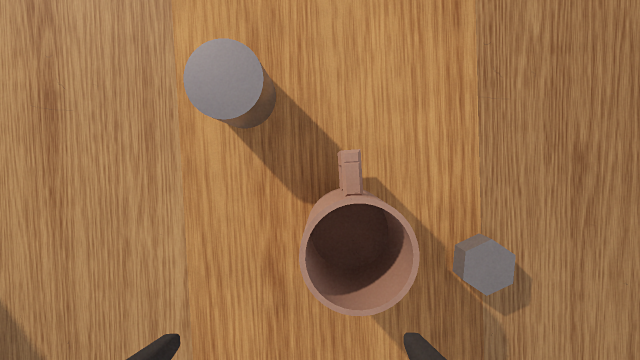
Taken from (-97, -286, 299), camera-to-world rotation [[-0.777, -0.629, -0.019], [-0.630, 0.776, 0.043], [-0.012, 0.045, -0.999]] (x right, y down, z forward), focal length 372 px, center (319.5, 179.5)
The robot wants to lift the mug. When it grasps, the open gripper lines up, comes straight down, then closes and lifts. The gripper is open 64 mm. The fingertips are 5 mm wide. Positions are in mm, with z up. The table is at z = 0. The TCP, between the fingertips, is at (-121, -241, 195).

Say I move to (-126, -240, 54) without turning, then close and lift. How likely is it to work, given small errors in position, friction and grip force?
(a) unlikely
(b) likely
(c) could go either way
b
